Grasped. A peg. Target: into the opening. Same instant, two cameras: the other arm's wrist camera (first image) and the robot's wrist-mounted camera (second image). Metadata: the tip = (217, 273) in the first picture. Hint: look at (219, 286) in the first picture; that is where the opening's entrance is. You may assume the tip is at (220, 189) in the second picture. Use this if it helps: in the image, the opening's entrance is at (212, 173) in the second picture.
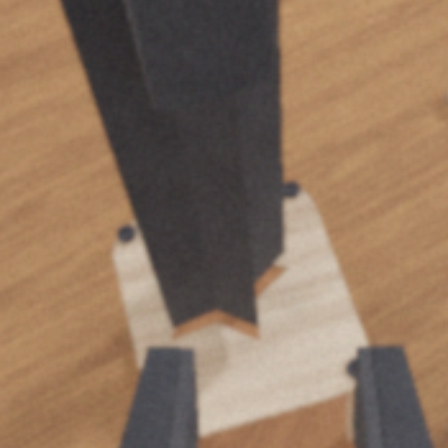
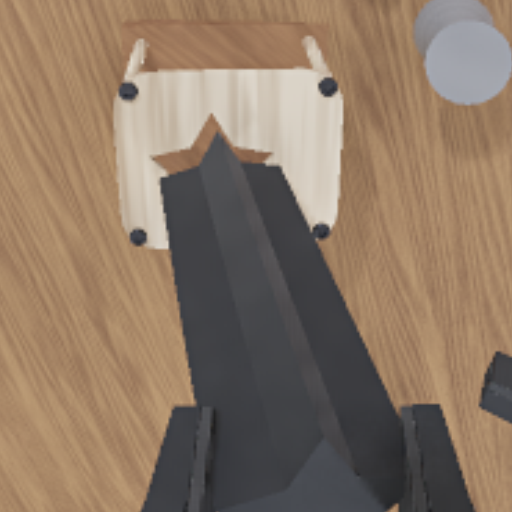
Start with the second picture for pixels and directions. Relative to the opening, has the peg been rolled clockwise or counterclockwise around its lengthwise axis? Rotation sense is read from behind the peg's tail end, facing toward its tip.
counterclockwise
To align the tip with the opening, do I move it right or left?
left
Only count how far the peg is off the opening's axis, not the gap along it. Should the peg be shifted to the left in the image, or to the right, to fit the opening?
It should be shifted to the left.
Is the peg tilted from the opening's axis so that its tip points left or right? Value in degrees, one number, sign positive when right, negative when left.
-6
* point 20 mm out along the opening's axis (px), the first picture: (212, 253)
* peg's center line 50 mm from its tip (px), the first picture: (201, 192)
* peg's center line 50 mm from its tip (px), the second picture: (244, 266)
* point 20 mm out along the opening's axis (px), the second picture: (213, 199)
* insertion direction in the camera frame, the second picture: [-0.12, -0.56, 0.82]
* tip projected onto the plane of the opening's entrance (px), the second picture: (220, 173)
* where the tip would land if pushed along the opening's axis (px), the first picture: (221, 294)
